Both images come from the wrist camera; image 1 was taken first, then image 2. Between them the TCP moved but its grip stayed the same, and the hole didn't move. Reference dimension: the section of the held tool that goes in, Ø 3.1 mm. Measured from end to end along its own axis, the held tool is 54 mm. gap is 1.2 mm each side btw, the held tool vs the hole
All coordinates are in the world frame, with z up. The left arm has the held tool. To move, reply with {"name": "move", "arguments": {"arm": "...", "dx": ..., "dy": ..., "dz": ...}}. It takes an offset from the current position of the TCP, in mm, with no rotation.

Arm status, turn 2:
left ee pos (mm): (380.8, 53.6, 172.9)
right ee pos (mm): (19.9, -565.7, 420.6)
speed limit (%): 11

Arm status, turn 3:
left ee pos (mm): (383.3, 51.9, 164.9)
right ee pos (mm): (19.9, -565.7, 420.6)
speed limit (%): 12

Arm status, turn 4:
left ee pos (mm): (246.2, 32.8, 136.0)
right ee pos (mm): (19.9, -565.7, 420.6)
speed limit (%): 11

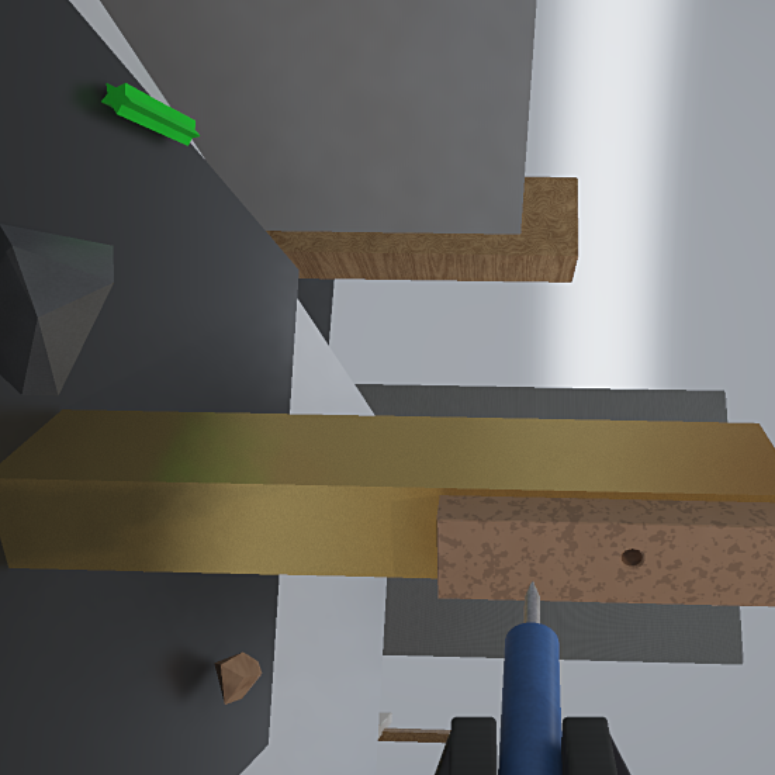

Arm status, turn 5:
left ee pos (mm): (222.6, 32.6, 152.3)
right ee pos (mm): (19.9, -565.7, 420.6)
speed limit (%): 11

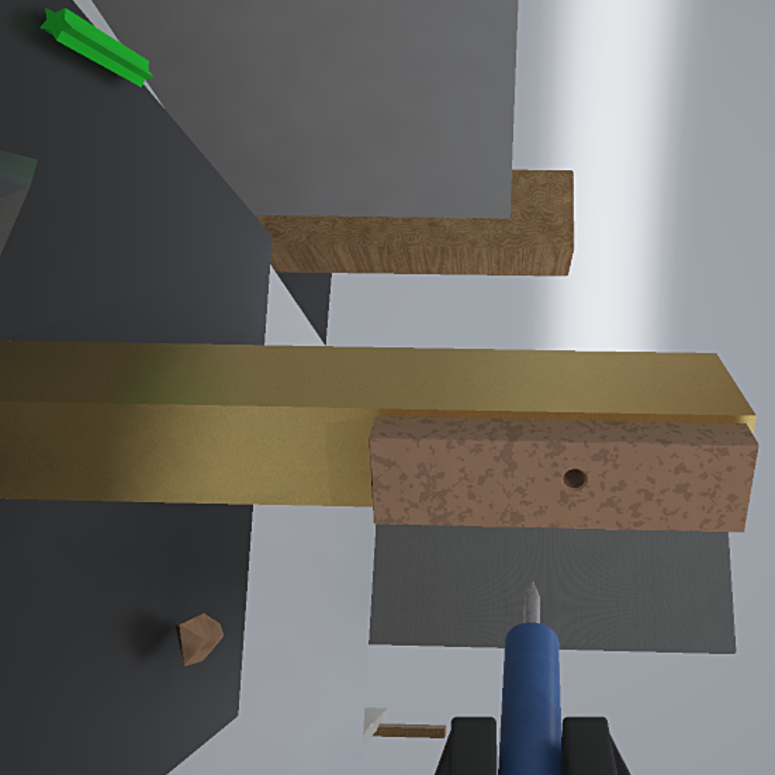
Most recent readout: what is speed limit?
11%
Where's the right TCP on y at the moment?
-565.7 mm
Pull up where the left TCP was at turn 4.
(246.2, 32.8, 136.0)
